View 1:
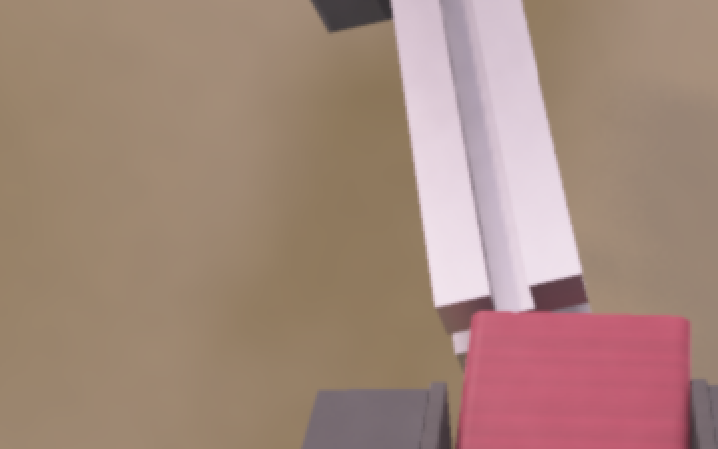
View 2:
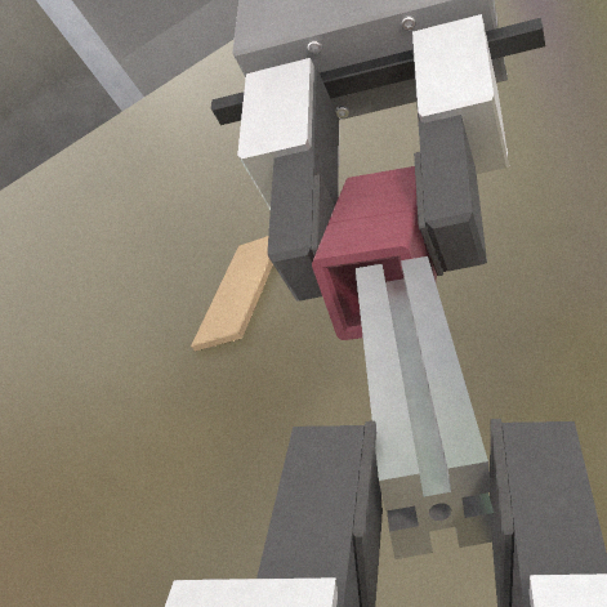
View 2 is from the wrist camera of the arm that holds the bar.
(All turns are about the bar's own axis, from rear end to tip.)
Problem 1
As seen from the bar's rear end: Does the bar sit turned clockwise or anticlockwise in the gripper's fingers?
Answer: Anticlockwise
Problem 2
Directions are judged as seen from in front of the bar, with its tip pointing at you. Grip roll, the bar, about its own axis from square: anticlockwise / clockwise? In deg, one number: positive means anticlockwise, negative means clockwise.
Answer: -6
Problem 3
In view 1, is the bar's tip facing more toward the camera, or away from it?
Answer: Toward
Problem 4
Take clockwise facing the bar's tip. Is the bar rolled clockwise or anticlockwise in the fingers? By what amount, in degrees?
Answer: 6° clockwise
